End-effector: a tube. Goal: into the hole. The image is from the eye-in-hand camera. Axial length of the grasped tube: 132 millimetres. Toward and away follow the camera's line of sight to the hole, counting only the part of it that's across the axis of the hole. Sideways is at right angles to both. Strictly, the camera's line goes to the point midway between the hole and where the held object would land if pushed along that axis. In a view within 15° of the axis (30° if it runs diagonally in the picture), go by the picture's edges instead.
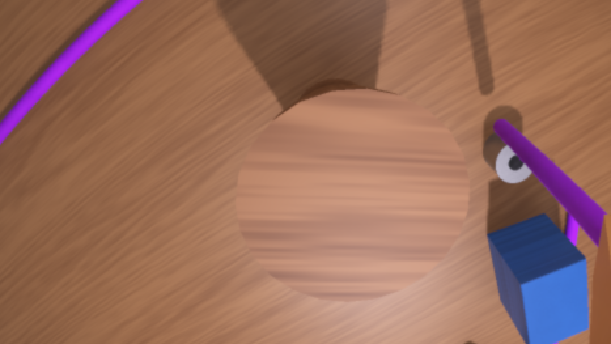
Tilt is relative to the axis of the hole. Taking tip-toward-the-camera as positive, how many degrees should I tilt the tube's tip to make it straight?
9 degrees

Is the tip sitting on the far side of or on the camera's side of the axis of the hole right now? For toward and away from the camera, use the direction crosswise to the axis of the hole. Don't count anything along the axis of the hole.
camera's side

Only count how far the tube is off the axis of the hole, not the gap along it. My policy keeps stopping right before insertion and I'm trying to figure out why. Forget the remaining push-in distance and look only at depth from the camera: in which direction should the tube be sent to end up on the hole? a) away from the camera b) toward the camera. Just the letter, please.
a

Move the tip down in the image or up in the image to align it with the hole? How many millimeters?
down, 7.5 mm

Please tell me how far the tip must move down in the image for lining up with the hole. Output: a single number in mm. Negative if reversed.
7.5

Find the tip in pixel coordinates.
(501,126)

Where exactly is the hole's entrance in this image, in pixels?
(516,162)

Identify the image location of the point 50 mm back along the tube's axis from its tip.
(537,162)

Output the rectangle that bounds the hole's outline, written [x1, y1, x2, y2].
[508, 154, 524, 170]

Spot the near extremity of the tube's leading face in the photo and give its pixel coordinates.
(495,121)

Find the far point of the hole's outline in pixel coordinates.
(521,167)

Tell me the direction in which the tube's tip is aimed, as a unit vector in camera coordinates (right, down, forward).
[-0.03, -0.40, 0.92]

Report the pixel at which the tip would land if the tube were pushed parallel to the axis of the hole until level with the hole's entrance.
(500,126)
